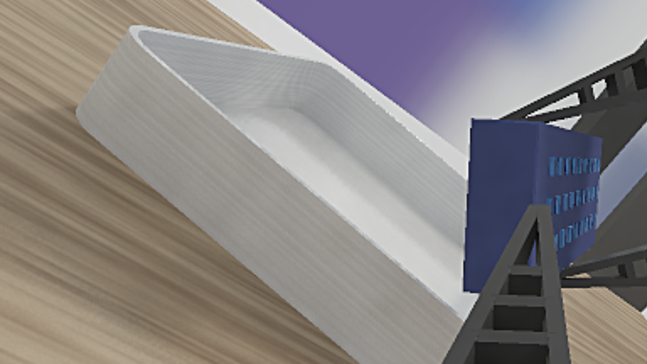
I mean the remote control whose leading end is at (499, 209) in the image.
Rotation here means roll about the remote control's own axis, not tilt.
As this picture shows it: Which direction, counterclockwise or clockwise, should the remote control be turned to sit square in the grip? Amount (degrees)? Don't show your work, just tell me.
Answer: 17.0° counterclockwise
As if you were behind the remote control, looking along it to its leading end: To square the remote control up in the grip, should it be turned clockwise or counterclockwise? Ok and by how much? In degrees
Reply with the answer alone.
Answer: 17.0° clockwise
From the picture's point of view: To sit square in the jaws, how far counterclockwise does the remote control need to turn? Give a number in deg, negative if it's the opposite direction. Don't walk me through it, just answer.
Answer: +17.0
